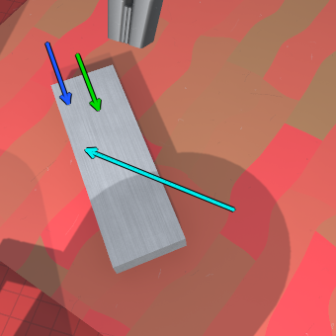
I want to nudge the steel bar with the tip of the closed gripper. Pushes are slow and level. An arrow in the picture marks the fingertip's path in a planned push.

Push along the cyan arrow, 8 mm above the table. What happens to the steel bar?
It slides, and turns clockwise by about 20° (seen from above).
